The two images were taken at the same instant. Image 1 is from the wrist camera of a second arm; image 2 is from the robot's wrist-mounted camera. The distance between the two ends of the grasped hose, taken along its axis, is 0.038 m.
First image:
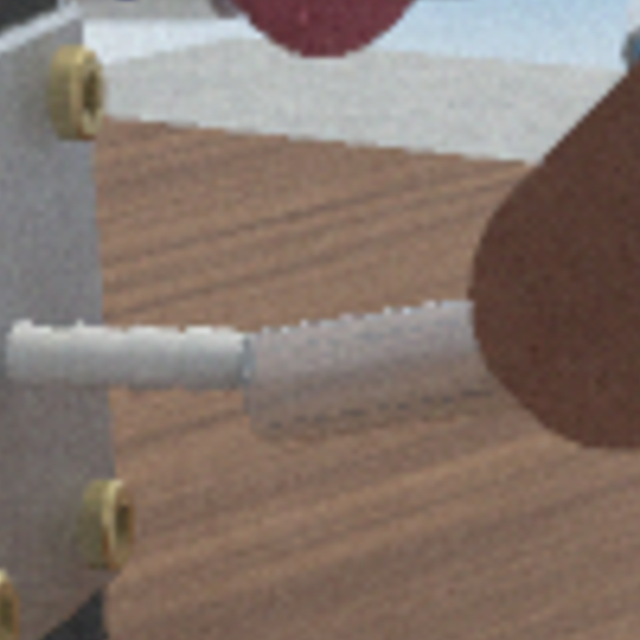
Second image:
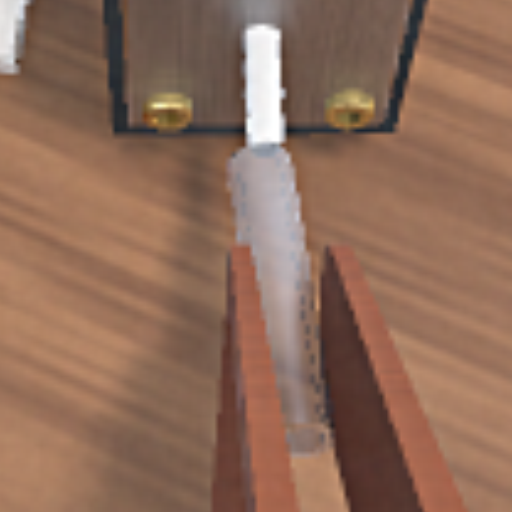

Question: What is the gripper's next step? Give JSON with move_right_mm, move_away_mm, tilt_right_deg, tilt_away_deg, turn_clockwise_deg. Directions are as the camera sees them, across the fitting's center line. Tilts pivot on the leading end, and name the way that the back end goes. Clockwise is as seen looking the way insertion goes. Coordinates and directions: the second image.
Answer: {"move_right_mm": 0.9, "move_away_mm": -1.8, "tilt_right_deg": -5, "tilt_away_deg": 8, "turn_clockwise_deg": 0}
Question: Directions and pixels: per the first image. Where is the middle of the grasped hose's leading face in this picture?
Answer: (255, 390)
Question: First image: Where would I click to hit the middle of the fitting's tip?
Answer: (247, 360)
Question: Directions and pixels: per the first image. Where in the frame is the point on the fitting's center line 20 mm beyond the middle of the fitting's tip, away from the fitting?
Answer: (536, 364)
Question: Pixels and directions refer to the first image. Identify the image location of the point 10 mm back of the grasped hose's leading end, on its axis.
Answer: (398, 368)
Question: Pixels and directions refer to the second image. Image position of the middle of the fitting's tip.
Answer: (265, 149)
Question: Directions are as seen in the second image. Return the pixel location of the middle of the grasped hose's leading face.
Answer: (258, 163)
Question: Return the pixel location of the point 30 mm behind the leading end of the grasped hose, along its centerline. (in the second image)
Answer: (291, 377)
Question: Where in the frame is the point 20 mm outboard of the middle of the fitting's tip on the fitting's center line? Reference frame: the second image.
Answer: (272, 301)
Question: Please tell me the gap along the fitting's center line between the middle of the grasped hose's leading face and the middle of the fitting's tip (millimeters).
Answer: 0.7 mm
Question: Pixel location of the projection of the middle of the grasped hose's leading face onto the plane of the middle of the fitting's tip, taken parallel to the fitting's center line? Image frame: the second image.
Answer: (258, 157)
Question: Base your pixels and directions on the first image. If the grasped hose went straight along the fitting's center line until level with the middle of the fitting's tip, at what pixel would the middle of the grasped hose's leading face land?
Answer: (245, 390)
